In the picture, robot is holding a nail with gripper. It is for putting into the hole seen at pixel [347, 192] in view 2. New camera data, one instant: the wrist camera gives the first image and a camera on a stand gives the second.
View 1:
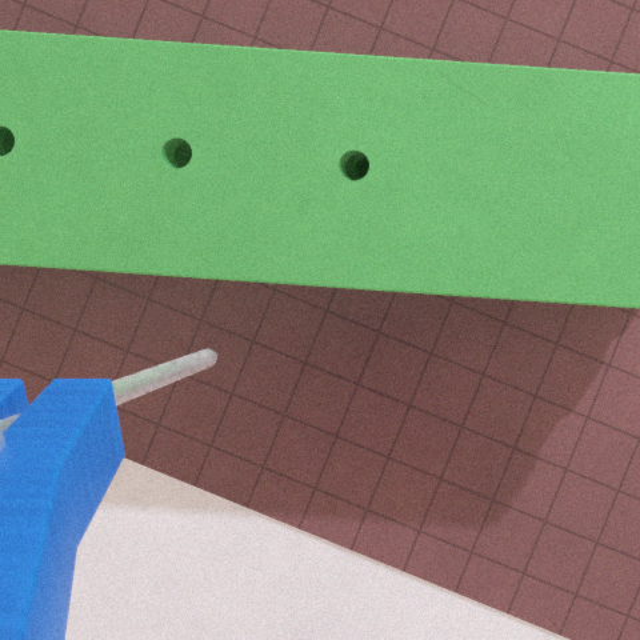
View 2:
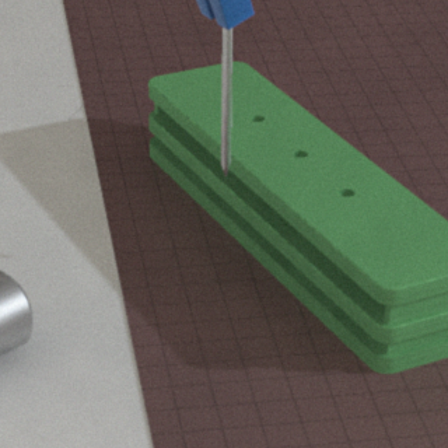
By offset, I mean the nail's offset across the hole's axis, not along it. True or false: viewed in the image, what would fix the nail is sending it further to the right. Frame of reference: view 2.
True
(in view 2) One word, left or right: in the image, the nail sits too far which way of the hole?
left
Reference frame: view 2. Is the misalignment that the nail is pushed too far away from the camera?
Yes
